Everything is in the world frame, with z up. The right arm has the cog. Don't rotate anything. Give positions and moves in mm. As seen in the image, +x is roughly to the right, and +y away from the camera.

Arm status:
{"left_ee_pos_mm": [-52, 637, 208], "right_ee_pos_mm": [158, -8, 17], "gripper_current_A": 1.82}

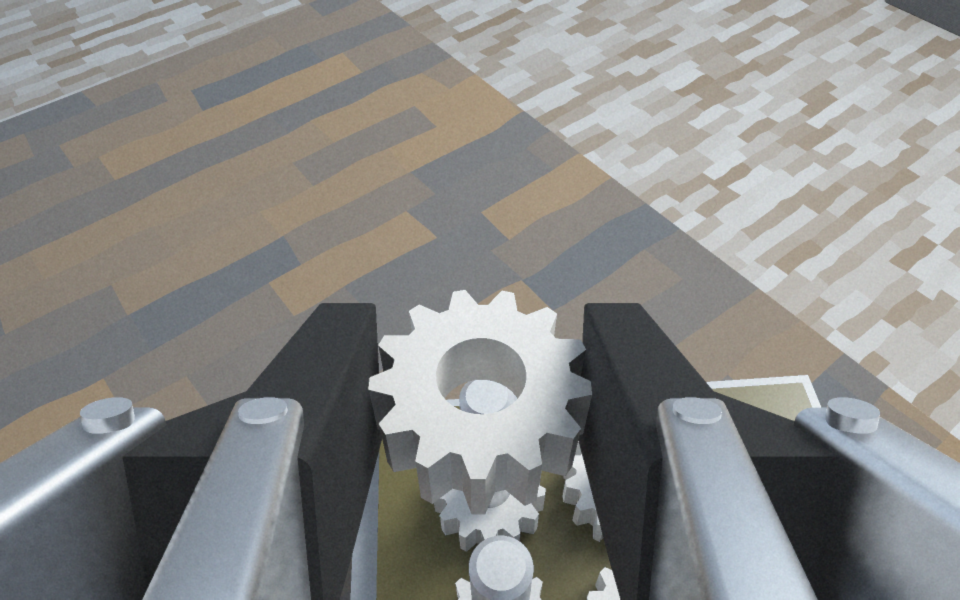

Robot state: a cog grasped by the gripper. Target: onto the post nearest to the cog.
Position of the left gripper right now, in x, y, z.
[-52, 637, 208]
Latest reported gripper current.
1.82 A
